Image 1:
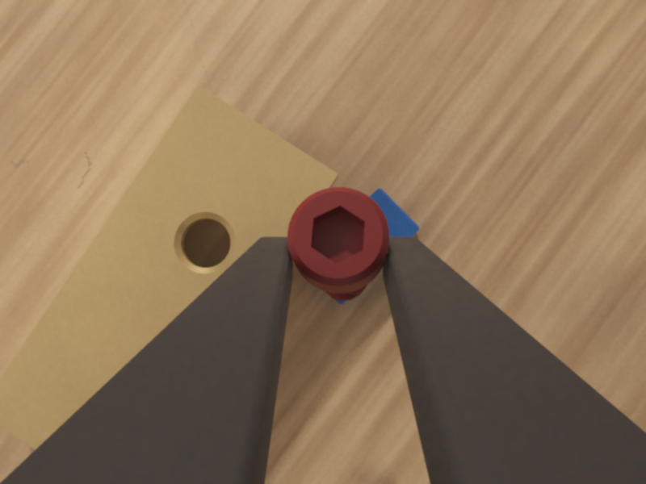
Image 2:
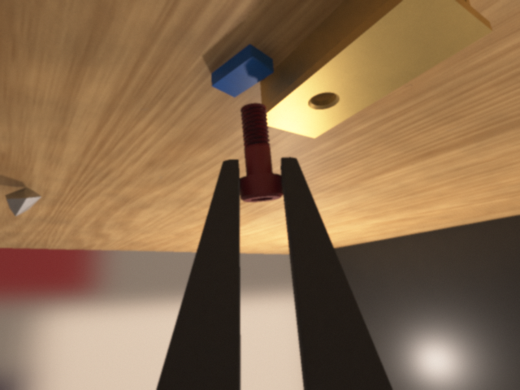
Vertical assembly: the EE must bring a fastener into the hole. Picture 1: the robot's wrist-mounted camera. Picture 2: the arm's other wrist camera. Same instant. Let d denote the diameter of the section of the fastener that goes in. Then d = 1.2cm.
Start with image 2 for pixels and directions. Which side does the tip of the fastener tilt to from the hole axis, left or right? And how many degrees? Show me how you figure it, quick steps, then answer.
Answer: Tip at (253, 108)
30 mm back along its center line: (259, 173)
If it were straight, that would be at (257, 170)
The difference has a component of 0.7 px right
At about 2.32 px/mm, that's 0.7 / 2.32 = 0.3 mm
Its back end leans asin(0.3 / 30) = 1° that way, so its tip points left
Final answer: 1° left
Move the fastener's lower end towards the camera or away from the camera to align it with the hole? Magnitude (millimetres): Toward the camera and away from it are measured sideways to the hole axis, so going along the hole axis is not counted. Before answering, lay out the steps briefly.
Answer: Tip at (253, 108), hole at (323, 101)
Gap along the axis ≈ 6.8 mm
Pushed straight in, it lands at (252, 94)
Its miss has a component of 15.8 px towards the camera
Scale that way ≈ 1.19 px/mm
Offset = 15.8 / 1.19 = 13.3 mm
Final answer: 13.3 mm away
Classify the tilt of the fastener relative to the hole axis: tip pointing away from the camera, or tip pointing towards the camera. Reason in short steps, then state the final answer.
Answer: If it were straight, the fastener would be seen about 59° from end-on
It's seen about 67° from end-on
Its back end leans 67 - 59 = 8° away from the camera, so its tip points towards the camera
Final answer: Towards
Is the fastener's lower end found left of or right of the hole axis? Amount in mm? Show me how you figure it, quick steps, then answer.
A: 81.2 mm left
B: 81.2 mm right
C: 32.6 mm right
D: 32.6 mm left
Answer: Tip at (253, 108), hole at (323, 101)
Gap along the axis ≈ 6.8 mm
Pushed straight in, it lands at (252, 94)
Its miss has a component of 70.1 px left
Scale that way ≈ 2.15 px/mm
Offset = 70.1 / 2.15 = 32.6 mm
Final answer: D
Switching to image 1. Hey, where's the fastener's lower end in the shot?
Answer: (343, 276)
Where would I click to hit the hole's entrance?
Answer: (204, 242)
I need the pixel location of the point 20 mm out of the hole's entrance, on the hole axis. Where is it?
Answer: (188, 234)
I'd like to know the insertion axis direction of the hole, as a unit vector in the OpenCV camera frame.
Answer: [0.02, 0.09, 1.00]
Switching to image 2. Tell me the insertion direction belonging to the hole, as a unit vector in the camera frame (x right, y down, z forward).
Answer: [-0.06, -0.96, 0.28]
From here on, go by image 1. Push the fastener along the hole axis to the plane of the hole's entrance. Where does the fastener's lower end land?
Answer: (343, 277)
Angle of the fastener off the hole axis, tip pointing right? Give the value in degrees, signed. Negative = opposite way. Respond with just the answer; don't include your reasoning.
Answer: 2
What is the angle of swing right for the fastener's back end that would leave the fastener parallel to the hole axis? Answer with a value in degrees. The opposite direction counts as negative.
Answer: 2
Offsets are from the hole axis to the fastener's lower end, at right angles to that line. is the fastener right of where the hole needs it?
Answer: yes
